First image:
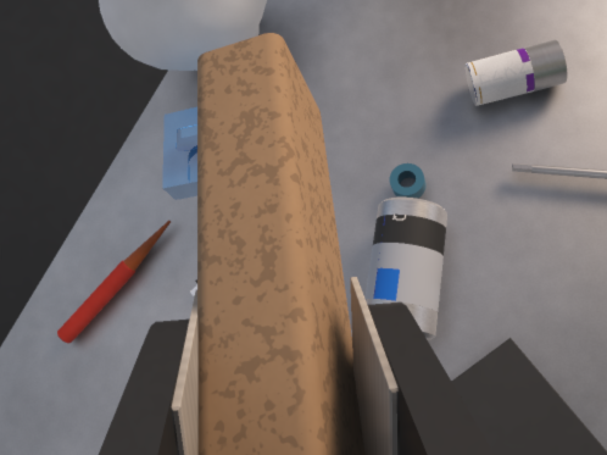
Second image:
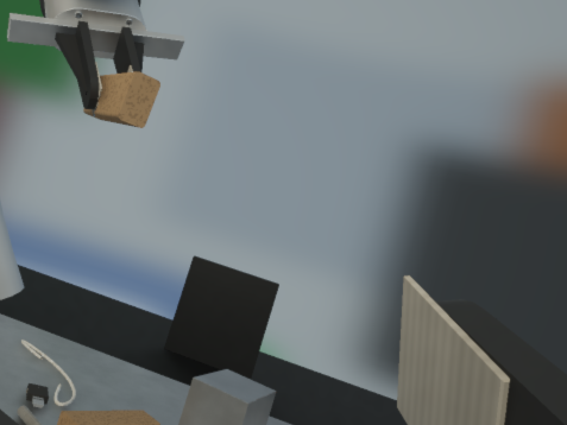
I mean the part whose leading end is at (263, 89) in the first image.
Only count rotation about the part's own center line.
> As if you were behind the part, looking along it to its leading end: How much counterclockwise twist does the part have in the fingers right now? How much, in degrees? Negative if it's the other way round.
+18
